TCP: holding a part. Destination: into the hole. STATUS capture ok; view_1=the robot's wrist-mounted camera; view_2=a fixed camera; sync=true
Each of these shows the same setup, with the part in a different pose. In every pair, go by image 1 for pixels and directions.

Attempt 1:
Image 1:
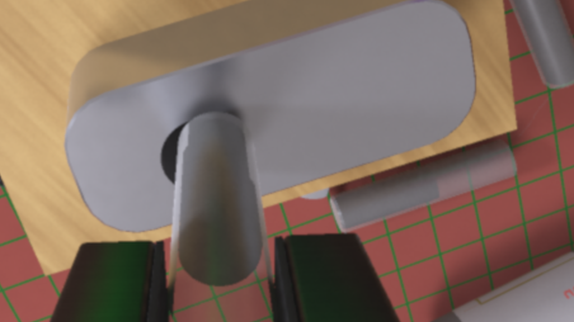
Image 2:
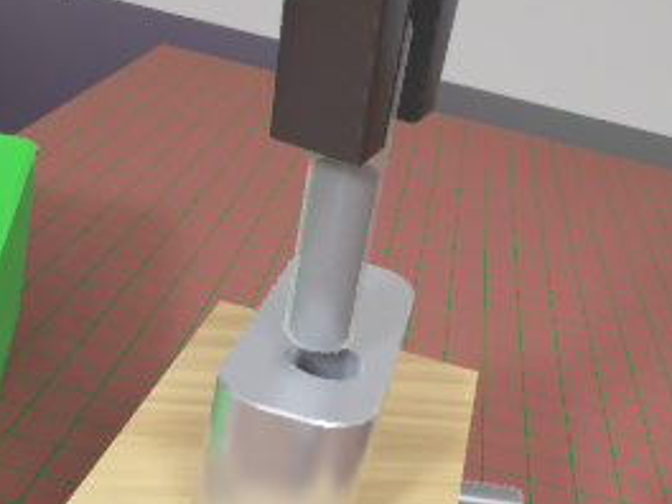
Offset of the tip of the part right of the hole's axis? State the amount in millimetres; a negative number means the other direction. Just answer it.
3.3

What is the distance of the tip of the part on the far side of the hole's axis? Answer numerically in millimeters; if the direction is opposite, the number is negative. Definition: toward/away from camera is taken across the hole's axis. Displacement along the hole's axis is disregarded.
-2.9
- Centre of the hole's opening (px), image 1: (201, 156)
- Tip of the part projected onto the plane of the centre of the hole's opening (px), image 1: (213, 138)
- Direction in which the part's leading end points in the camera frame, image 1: [-0.02, -0.39, 0.92]

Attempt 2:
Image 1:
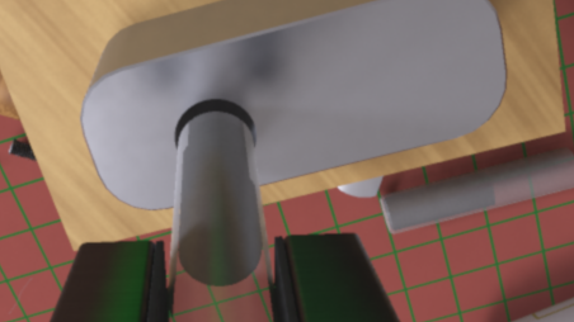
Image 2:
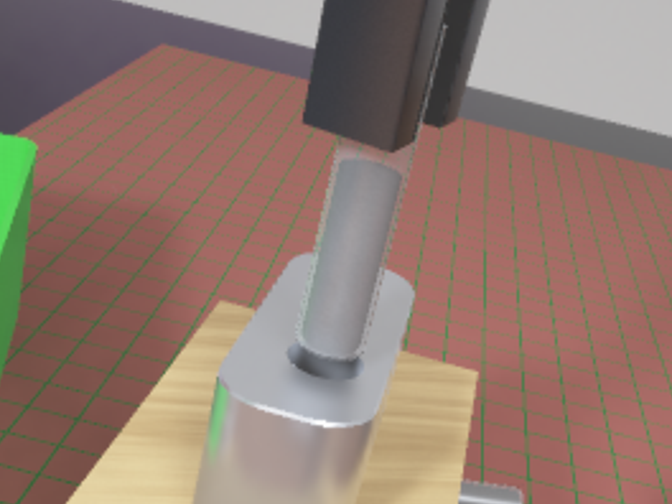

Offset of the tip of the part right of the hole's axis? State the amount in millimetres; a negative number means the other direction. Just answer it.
0.0

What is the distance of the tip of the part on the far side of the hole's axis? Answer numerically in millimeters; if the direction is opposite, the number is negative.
0.0
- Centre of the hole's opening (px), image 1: (215, 137)
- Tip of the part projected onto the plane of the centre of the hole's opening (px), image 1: (215, 137)
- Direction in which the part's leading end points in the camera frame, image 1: [-0.02, -0.39, 0.92]

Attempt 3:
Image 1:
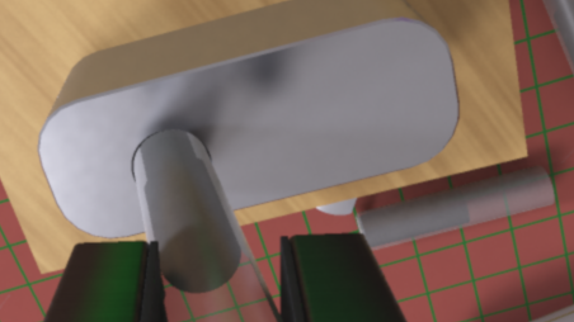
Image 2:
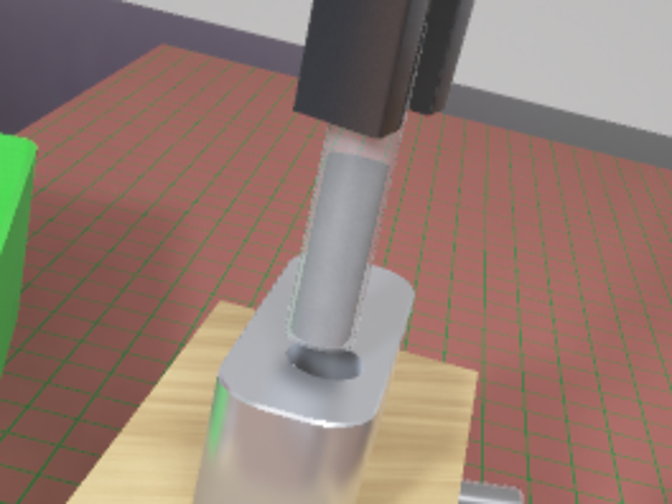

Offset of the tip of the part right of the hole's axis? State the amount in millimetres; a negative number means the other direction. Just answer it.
-0.3

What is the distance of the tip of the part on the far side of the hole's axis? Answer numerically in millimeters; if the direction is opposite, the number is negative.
-2.4
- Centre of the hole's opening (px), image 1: (172, 167)
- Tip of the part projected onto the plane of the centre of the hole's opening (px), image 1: (171, 155)
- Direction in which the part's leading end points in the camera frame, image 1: [-0.17, -0.32, 0.93]
